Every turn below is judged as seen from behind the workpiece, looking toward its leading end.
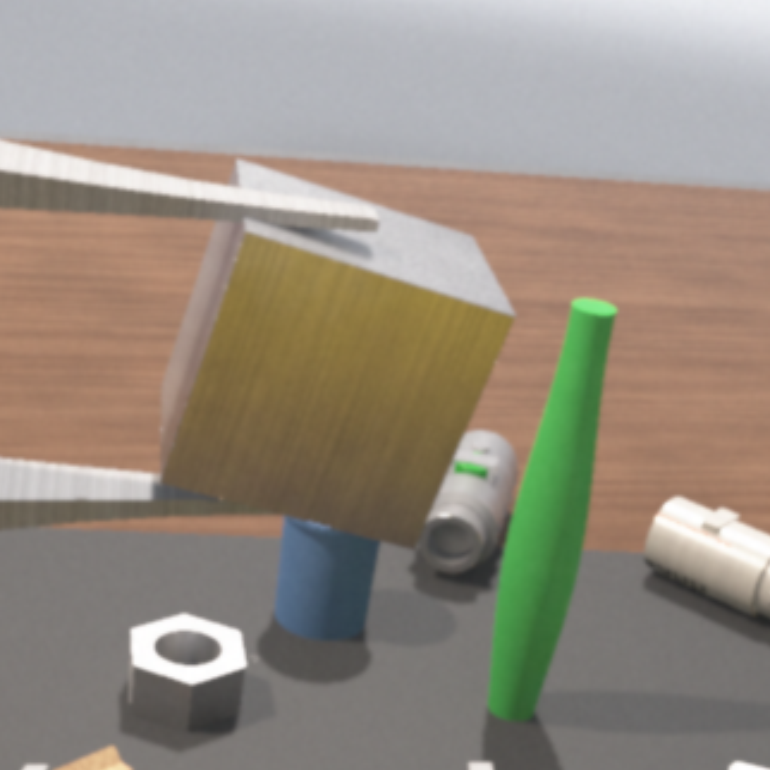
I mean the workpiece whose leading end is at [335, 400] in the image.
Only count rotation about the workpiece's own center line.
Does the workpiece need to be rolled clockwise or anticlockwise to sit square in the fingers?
Clockwise
